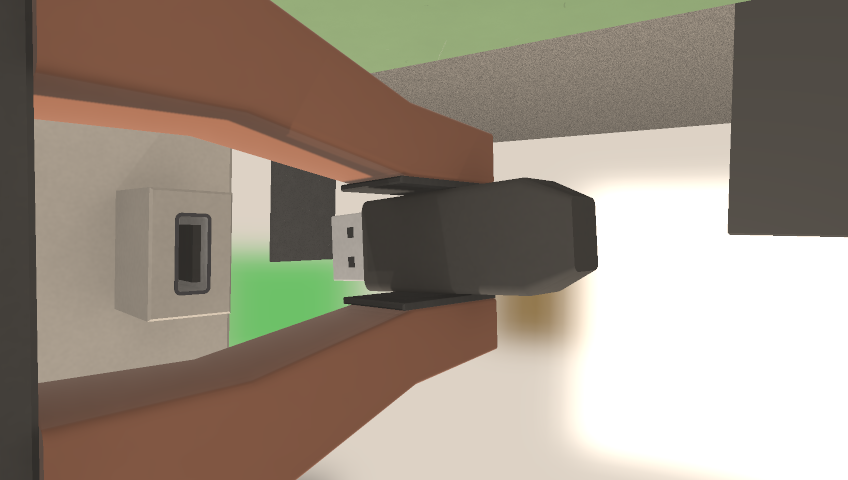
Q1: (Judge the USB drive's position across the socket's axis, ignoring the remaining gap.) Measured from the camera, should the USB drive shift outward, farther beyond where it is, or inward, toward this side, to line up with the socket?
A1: Inward
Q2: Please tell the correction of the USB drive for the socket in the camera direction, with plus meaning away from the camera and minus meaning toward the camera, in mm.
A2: -24.6 mm
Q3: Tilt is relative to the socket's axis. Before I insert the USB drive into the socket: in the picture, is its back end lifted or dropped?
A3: Lifted
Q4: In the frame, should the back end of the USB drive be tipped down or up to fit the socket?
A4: down
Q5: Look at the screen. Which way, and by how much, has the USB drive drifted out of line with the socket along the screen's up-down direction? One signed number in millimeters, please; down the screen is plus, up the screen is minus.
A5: -3.3 mm
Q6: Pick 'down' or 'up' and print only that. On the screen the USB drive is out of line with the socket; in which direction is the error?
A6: up
